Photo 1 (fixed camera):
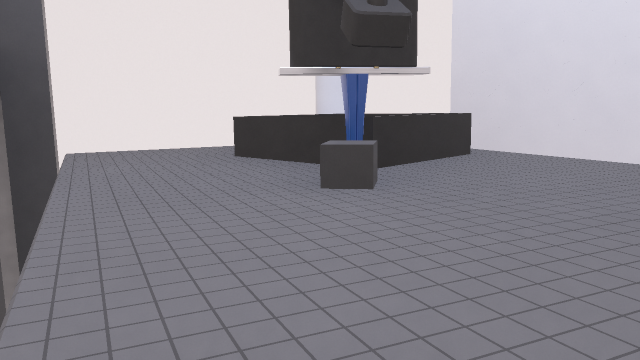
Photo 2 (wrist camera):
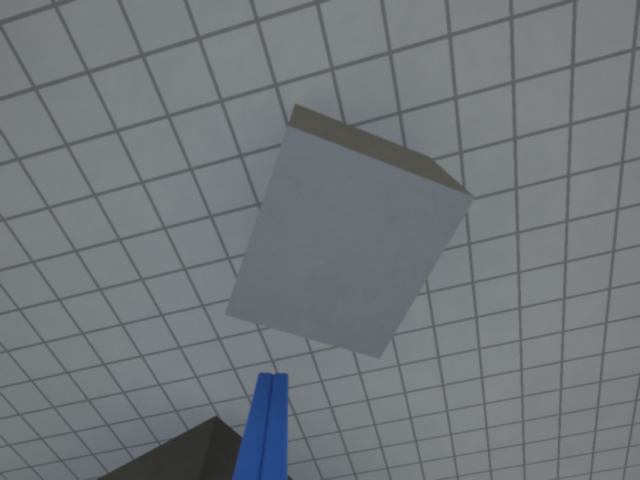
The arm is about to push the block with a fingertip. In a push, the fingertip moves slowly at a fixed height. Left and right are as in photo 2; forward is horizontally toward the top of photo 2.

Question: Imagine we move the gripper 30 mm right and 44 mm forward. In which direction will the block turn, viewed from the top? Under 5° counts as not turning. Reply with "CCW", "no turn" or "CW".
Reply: CCW
